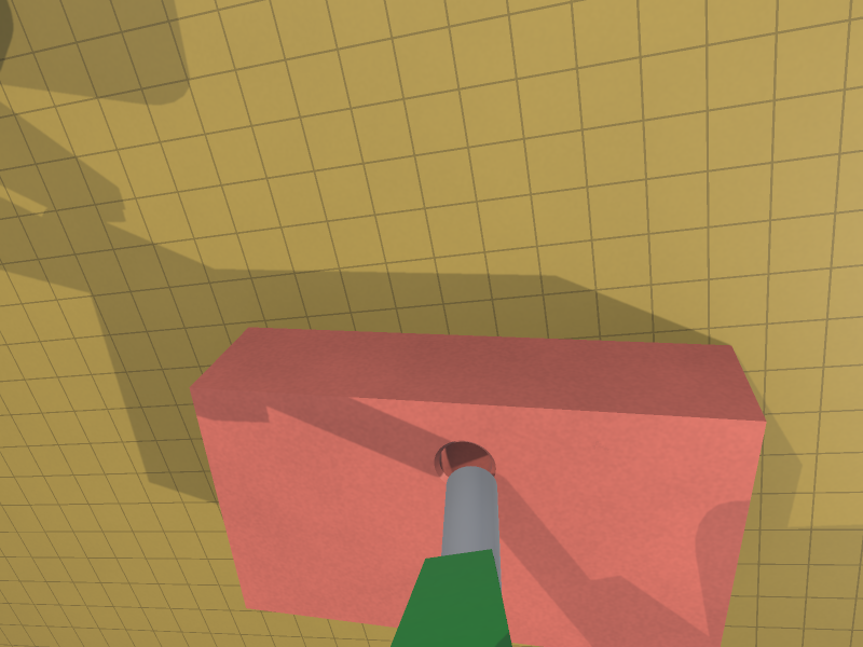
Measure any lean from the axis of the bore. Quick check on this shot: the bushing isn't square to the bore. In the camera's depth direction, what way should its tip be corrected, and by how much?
Toward the camera, 4°
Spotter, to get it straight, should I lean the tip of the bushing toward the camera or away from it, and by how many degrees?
Toward the camera, 4°
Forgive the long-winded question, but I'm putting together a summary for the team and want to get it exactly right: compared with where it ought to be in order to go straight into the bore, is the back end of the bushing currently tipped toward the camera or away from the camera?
Toward
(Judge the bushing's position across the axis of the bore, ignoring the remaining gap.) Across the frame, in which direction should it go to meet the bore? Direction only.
left
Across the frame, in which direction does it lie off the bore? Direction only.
right
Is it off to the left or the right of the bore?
right
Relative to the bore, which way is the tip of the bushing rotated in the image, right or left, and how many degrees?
Left, 7 degrees
